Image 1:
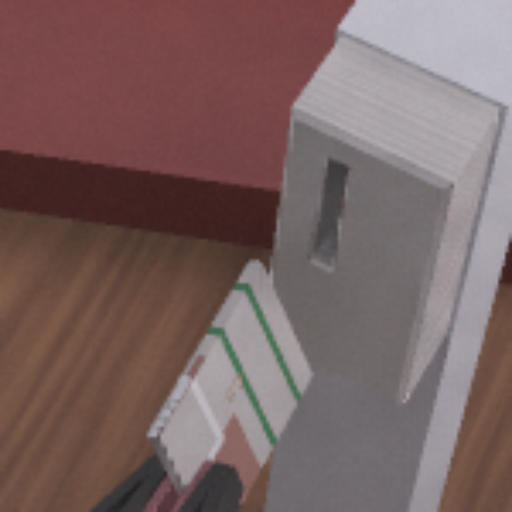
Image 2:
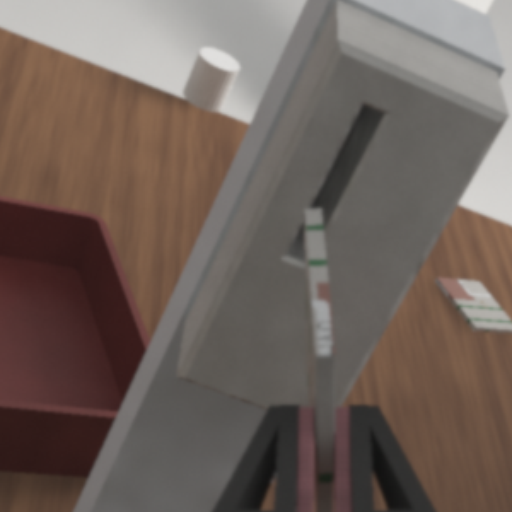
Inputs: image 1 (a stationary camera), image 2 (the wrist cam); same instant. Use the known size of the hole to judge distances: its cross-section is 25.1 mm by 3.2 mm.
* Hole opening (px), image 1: (328, 216)
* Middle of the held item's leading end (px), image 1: (282, 317)
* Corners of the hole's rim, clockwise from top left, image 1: (326, 158), (347, 168), (329, 270), (310, 260)
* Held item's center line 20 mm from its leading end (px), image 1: (221, 425)
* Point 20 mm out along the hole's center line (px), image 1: (262, 315)
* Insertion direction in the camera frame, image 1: [0.51, -0.63, 0.58]
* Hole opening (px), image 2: (334, 188)
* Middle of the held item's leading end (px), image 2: (313, 289)
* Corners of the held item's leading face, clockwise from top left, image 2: (304, 208), (321, 207), (321, 363), (306, 364)
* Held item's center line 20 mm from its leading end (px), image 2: (320, 379)
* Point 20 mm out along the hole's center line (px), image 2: (335, 262)
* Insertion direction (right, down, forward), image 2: [0.00, -0.57, 0.82]
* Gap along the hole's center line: 1.4 cm
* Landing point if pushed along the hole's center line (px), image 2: (314, 237)
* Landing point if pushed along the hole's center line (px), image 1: (327, 249)

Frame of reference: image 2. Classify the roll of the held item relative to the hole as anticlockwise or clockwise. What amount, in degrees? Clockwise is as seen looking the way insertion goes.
Anticlockwise, 25°

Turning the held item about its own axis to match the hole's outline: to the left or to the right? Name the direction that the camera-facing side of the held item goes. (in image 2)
Right

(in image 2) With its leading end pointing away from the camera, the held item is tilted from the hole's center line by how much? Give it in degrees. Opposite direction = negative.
-1

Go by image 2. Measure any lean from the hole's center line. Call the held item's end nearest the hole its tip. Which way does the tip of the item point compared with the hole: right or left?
Left

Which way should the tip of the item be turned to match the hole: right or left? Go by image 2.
Right

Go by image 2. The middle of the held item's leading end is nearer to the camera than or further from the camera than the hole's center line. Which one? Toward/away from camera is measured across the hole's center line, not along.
Further

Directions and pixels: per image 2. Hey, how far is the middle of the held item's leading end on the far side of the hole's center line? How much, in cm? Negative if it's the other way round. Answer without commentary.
0.8
